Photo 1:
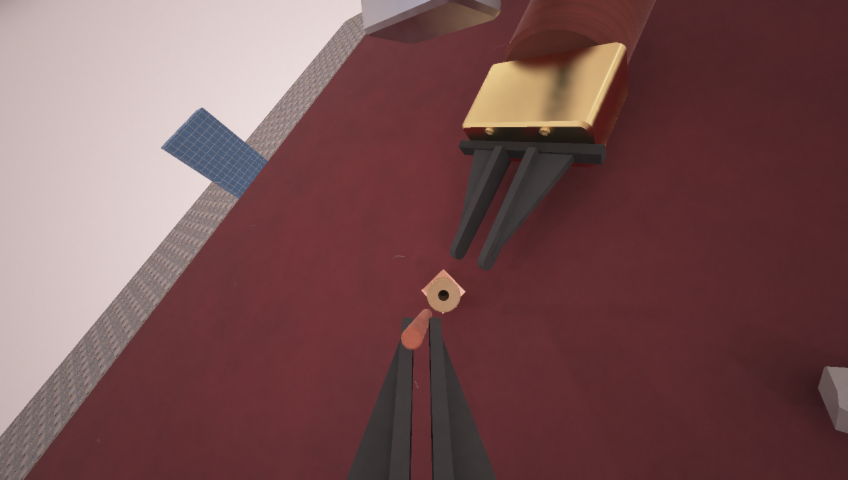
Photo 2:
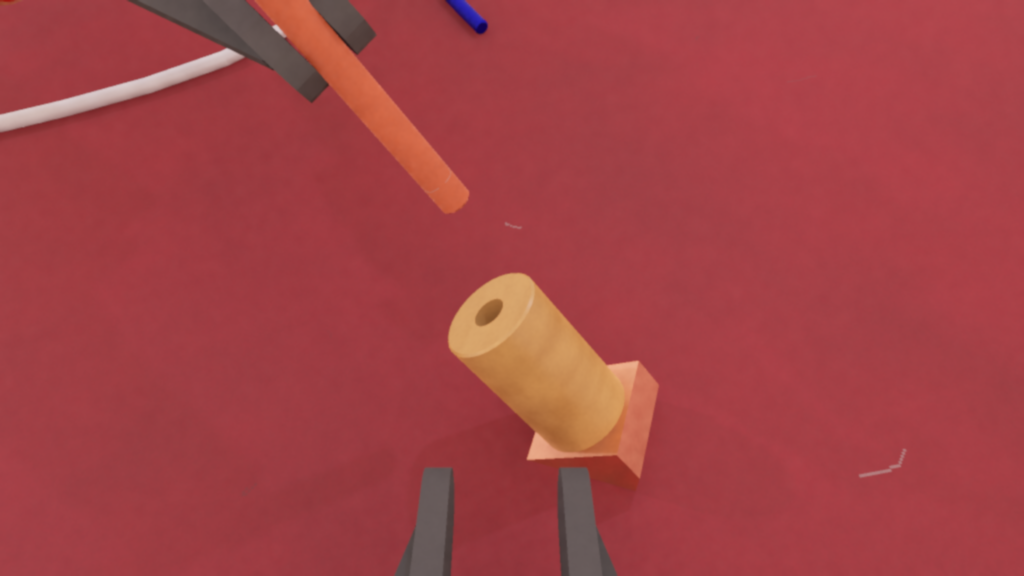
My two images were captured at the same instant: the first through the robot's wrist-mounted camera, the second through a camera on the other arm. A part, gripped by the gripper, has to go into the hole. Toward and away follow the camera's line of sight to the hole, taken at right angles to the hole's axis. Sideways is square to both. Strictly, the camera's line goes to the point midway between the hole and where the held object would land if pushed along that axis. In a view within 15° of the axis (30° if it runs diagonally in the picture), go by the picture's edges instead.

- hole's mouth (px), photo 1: [443, 295]
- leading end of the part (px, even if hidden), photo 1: [426, 314]
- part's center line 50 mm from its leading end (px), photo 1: [416, 330]
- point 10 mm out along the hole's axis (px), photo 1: [443, 297]
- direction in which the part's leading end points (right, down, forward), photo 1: [0.08, 0.16, 0.98]
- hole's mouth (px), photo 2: [488, 312]
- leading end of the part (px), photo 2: [457, 203]
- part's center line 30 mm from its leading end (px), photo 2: [330, 56]
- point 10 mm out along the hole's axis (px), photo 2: [451, 272]
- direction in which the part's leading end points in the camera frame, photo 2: [0.56, 0.62, 0.55]
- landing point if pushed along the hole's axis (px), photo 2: [510, 262]
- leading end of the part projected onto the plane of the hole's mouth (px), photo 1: [428, 310]

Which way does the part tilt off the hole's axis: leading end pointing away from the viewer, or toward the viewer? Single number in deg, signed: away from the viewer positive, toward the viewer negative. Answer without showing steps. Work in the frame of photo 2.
+4

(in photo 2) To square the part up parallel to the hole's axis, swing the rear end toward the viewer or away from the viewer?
away

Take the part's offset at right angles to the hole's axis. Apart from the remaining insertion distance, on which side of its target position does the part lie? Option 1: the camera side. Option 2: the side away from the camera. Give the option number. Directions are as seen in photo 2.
2
